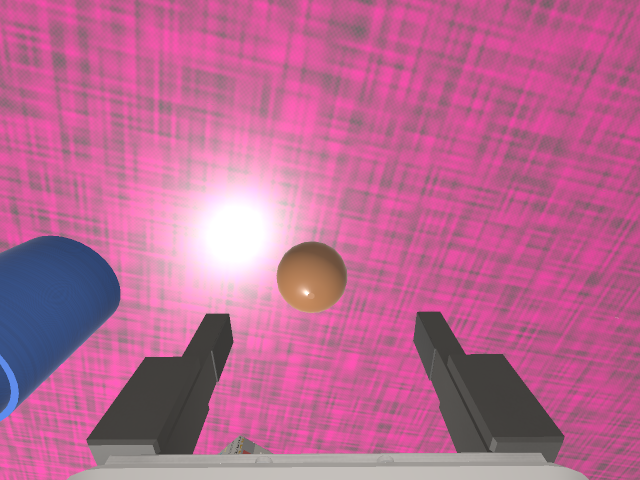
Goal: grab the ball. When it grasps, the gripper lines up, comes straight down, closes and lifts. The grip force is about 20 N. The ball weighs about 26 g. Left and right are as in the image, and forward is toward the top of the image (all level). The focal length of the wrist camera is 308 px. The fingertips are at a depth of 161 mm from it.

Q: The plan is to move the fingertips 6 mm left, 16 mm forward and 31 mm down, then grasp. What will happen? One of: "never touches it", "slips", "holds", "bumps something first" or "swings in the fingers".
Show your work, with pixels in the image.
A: Open fingertips: (232, 273) and (393, 271)
Their height above the table: 26 mm
Way in: clear.
The fingers overlap it by 17 mm from their tips.
Width at the pads: 41 mm
Once gripped, the pads press on it about 10° from head-on.
Weight: about 26 g
Center of mass: (312, 276), 6 mm horizontally from the middle of where it's gripped
The pads can hold that.
Answer: holds
